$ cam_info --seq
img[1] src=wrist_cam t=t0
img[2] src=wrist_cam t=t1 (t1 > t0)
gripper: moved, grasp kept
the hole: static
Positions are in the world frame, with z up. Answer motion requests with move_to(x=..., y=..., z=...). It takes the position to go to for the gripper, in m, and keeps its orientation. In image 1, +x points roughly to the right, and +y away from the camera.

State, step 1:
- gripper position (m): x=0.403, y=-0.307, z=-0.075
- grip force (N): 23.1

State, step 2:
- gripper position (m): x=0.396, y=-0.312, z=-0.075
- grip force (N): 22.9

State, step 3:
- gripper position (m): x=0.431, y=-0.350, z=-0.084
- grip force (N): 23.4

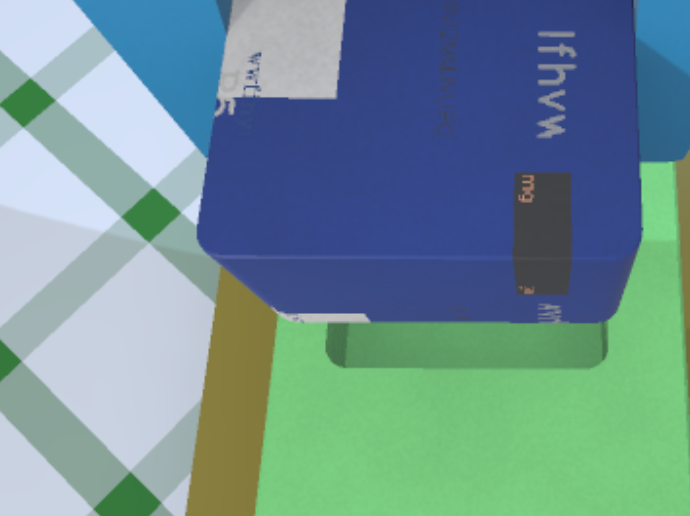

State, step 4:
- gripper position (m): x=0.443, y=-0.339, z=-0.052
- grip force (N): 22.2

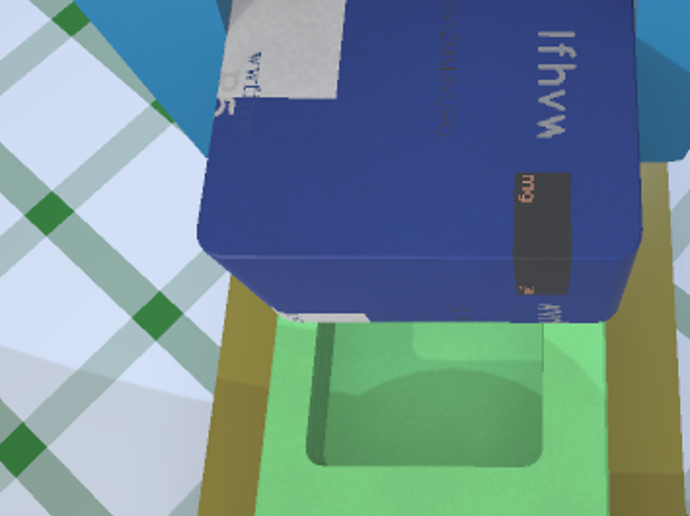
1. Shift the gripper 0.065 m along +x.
move_to(x=0.508, y=-0.339, z=-0.052)
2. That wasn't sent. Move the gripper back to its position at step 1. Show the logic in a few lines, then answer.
Now at x=0.443, y=-0.339, z=-0.052
Move by x=-0.040, y=0.032, z=-0.023
x: 0.443 - 0.040 = 0.403
y: -0.339 + 0.032 = -0.307
z: -0.052 - 0.023 = -0.075
=> move_to(x=0.403, y=-0.307, z=-0.075)
